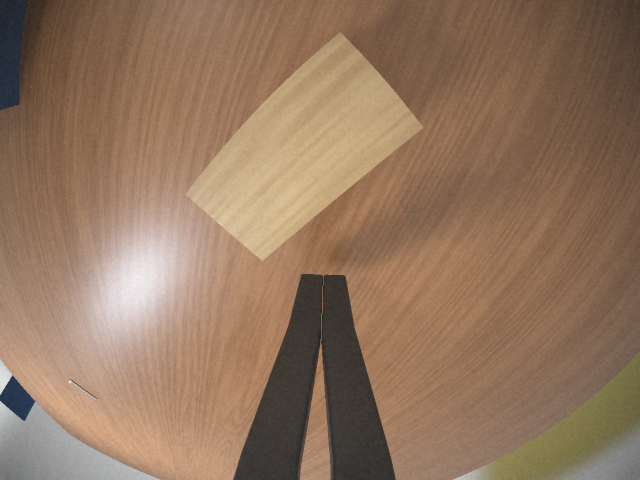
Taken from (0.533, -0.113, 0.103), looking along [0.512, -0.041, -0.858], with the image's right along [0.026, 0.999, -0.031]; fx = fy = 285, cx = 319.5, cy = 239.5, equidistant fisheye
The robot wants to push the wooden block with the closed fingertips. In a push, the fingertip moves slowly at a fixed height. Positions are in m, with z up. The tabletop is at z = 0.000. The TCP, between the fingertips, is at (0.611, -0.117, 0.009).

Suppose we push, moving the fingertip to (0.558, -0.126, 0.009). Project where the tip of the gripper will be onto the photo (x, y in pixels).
(294, 162)

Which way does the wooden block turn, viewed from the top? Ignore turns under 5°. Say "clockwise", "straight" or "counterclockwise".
clockwise
